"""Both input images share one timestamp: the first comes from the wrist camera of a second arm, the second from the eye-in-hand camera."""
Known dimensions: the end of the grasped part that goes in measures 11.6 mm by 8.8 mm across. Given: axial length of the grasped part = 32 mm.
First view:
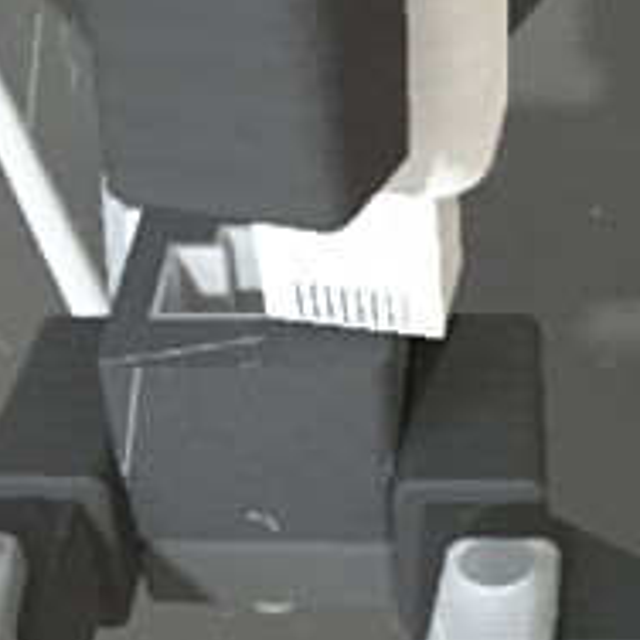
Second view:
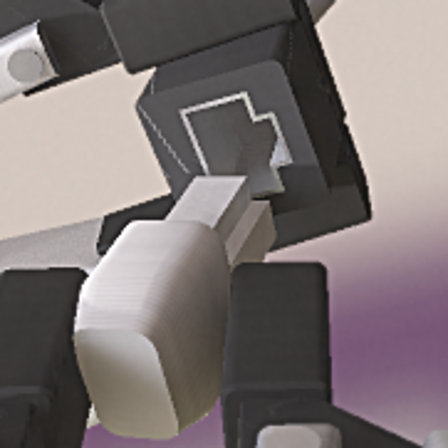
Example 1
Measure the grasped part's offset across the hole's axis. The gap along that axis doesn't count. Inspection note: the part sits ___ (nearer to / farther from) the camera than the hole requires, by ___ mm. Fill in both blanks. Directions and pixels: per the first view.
Nearer to, 4.1 mm
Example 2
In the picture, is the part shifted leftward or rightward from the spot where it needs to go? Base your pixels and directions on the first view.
It's shifted rightward.
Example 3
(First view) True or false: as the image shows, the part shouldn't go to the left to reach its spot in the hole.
False
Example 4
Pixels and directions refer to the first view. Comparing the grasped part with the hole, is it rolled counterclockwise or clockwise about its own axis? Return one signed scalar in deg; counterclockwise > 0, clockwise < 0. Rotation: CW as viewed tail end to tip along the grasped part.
-10
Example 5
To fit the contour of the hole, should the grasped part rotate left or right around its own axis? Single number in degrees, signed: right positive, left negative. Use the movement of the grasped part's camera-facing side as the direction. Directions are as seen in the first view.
+10
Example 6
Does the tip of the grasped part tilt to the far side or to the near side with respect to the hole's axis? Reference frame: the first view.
far side
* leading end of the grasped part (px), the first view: [366, 291]
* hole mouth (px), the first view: [255, 280]
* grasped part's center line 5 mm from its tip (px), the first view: [360, 238]
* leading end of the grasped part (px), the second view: [231, 217]
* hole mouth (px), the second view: [232, 150]
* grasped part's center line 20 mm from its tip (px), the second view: [170, 313]
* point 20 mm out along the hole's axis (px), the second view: [200, 236]
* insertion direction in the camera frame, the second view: [0.09, -0.53, 0.84]
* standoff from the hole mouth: 1.3 mm
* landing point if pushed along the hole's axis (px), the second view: [232, 212]
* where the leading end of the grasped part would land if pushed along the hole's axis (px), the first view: [367, 306]
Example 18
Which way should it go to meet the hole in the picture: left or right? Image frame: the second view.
Left
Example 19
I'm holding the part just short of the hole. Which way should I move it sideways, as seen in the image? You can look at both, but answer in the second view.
Left.
